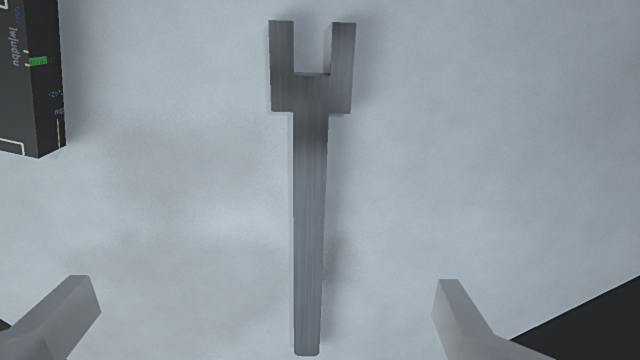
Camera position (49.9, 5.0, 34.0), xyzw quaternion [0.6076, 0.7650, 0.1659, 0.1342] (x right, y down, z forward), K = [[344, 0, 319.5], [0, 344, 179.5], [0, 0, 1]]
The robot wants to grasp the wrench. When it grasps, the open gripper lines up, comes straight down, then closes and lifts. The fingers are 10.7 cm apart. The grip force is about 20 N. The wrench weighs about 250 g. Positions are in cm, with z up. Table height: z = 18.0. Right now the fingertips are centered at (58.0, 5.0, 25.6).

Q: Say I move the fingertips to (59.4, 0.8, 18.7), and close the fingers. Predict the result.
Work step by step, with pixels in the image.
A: Open fingertips: (90, 202) and (303, 204)
Their height above the table: 0.7 cm
Way in: a finger hits the wrench at (315, 193).
Answer: A finger hits the wrench on the way in.

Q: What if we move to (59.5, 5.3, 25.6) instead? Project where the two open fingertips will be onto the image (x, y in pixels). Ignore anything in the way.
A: (104, 329) and (425, 332)
